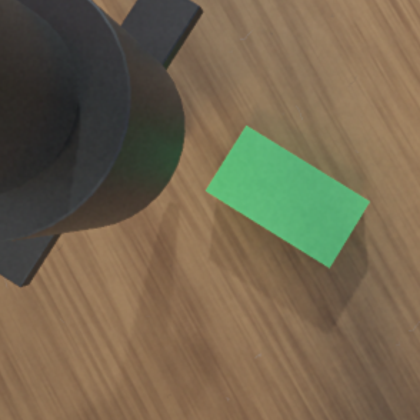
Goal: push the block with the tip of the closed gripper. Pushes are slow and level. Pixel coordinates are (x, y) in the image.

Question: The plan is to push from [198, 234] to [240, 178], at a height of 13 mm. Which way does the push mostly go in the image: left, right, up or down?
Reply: up

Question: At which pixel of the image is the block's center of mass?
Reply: [288, 196]

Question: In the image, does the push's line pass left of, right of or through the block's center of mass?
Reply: Left of it

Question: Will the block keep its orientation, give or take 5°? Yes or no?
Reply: No
